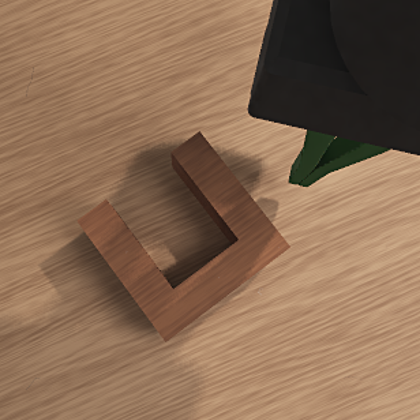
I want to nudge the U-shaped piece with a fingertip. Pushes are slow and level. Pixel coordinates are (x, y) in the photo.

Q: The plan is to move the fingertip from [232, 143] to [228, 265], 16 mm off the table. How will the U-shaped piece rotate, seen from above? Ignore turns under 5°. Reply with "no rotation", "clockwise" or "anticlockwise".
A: clockwise

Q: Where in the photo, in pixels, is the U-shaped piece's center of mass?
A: [190, 246]

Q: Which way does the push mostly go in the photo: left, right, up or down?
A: down
